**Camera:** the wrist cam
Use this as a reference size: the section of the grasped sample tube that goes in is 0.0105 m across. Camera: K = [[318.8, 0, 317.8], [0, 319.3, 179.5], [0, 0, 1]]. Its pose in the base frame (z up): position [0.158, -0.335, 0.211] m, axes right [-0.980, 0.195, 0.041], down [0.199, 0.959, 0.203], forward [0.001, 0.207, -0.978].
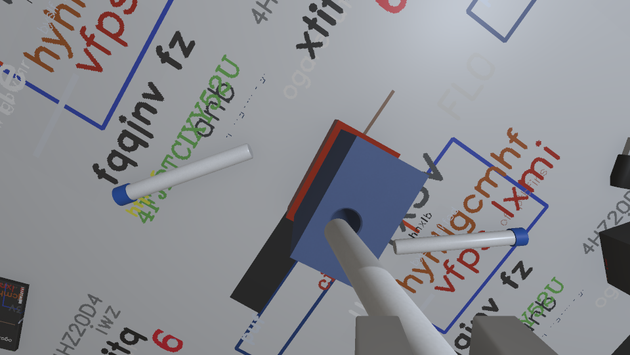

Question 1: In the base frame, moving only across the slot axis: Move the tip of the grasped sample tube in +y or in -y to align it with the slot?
+y

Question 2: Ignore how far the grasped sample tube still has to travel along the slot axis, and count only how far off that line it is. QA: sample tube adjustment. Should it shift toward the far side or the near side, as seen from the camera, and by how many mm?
Far side, 2 mm

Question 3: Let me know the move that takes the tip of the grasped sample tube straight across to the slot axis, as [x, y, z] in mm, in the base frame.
[-4.5, 1.4, 0.0]

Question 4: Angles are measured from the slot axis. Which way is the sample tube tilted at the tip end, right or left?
Left

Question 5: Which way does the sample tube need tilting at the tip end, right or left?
Right

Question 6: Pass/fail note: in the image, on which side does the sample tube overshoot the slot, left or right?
Left

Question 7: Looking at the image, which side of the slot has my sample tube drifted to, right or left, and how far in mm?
Left, 4 mm

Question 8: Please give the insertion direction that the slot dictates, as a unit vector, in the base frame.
[0.00, 0.00, -1.00]

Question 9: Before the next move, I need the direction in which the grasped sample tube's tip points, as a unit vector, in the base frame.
[0.14, -0.01, -0.99]
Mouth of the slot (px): [345, 224]
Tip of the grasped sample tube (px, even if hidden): [336, 230]
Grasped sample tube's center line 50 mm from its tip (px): [383, 298]
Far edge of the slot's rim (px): [349, 237]
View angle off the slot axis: 21 degrees
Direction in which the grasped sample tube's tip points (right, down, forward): [-0.18, -0.19, 0.97]
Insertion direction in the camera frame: [-0.04, -0.20, 0.98]
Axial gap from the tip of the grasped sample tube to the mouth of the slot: 9 mm
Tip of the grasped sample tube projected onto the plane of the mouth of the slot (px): [334, 223]
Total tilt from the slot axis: 8 degrees
